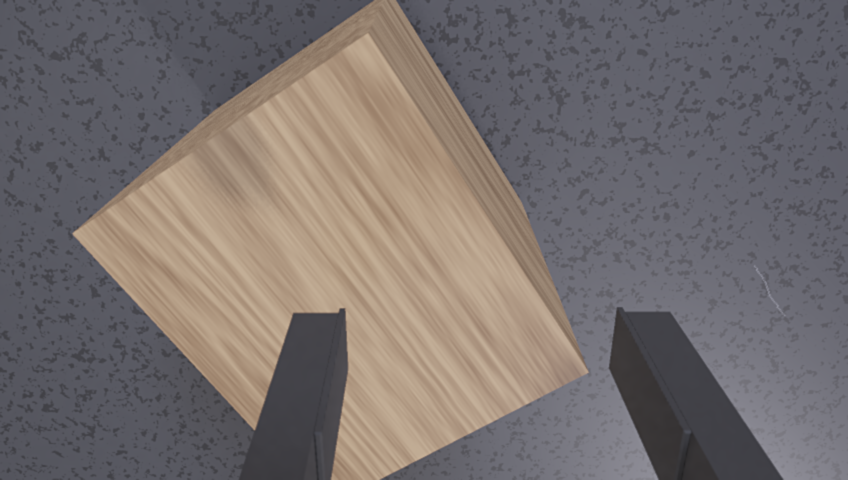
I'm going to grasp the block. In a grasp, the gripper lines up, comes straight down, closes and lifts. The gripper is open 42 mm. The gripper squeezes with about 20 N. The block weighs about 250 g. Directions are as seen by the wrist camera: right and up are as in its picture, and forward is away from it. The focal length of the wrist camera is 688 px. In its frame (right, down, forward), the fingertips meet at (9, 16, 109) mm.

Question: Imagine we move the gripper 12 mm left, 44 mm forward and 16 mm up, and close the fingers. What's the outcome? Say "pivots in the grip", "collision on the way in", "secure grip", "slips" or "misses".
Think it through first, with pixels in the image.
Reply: Open fingertips: (315, 235) and (504, 235)
Their height above the table: 59 mm
Way in: a finger hits the block at (527, 278).
Answer: collision on the way in

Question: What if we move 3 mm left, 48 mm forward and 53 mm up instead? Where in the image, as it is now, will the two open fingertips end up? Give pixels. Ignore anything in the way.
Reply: (356, 76) and (540, 77)

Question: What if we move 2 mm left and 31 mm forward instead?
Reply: (352, 316) and (558, 316)

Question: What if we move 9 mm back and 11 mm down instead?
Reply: (340, 420) and (629, 419)
